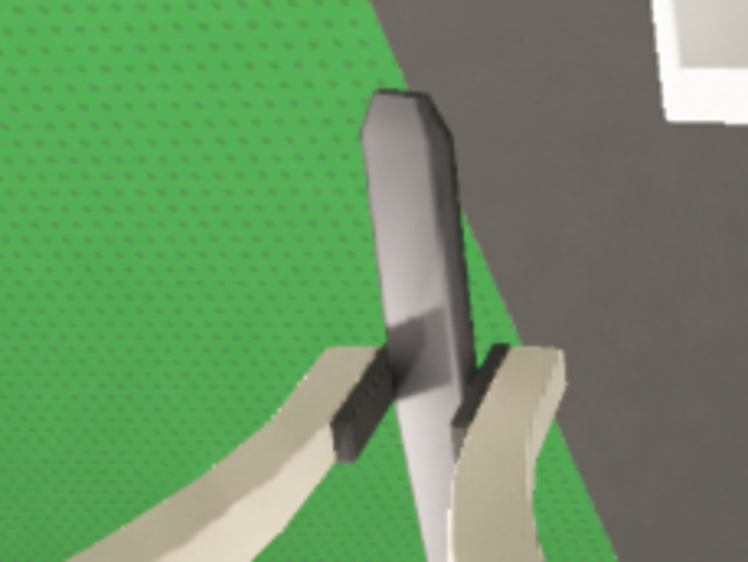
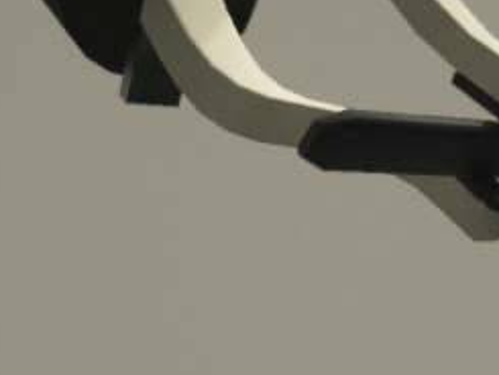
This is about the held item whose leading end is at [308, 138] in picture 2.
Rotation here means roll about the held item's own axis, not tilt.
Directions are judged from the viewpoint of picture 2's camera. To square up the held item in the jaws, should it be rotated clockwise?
no
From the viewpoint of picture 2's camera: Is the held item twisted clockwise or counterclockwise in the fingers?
clockwise
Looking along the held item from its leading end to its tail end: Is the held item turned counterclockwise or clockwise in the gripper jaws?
clockwise
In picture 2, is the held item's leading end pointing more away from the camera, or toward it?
toward
